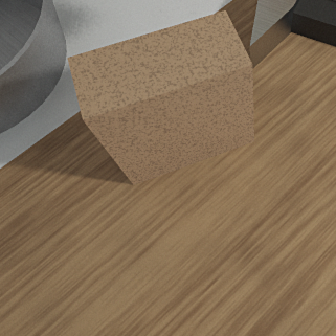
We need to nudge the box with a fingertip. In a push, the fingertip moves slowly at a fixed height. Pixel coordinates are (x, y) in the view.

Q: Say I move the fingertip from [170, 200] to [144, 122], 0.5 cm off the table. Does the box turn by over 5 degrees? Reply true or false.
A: true
